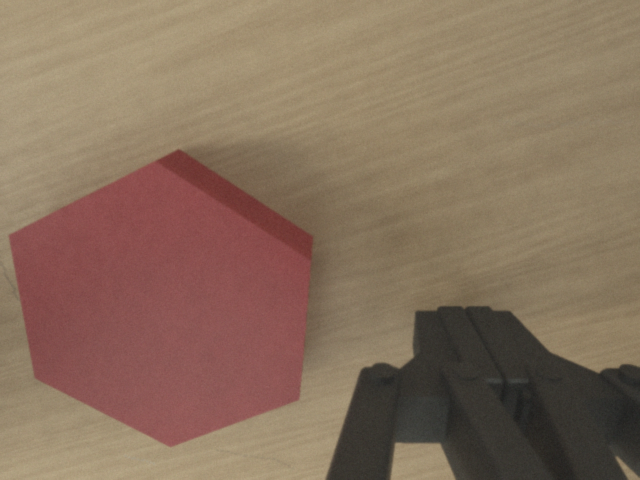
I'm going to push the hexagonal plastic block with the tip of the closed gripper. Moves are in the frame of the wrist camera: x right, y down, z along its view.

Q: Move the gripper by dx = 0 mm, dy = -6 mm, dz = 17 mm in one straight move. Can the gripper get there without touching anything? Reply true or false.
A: false

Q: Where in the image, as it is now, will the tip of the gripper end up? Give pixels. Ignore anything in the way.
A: (443, 295)

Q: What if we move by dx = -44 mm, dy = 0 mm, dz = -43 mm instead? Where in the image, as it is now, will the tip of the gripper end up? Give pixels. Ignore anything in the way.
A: (260, 386)

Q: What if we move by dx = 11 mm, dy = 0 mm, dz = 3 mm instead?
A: (501, 327)

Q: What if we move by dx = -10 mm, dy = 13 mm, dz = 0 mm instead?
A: (419, 384)

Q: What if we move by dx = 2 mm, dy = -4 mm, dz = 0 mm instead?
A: (470, 311)
